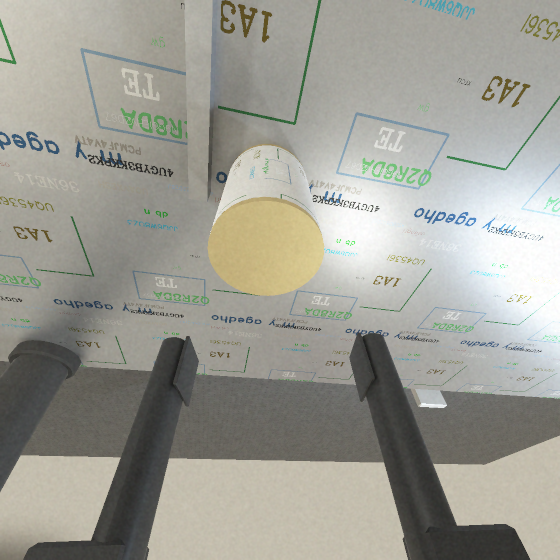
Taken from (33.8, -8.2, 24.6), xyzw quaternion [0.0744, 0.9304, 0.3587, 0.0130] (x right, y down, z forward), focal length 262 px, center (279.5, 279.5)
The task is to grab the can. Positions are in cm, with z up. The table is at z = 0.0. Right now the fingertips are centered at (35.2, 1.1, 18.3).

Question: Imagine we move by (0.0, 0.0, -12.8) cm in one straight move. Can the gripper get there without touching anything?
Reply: No.

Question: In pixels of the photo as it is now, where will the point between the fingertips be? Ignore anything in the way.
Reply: (272, 206)

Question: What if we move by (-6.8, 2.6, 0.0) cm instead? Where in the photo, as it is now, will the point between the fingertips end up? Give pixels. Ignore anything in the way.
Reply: (428, 362)

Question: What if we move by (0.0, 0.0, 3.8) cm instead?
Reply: (276, 454)
